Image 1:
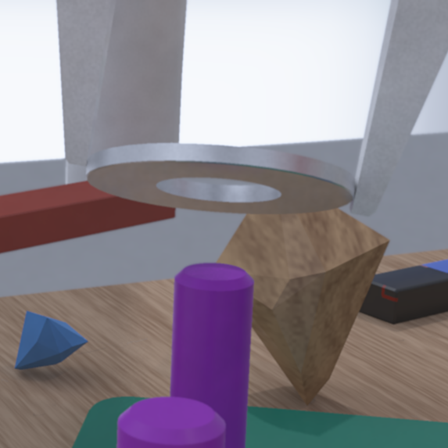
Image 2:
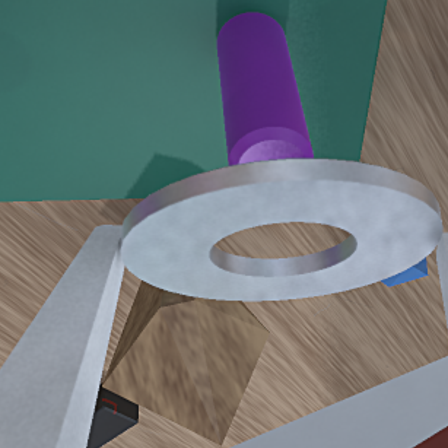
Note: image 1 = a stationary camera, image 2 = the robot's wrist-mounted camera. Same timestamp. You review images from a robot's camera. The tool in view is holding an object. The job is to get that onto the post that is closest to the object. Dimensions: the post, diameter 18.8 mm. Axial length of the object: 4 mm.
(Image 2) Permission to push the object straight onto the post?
No. Swing the object's back end 5° right and 23° to the near side, pivoting on its leading end. Then guide it straight on.
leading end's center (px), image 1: (218, 190)
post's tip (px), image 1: (214, 271)
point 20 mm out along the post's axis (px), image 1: (218, 188)
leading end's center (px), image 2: (282, 232)
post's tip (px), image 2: (272, 167)
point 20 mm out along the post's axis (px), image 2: (282, 230)
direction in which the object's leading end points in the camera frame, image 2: [-0.08, -0.90, 0.43]
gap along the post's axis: 19.3 mm
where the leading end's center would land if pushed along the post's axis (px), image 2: (271, 171)
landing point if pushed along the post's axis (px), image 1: (214, 270)
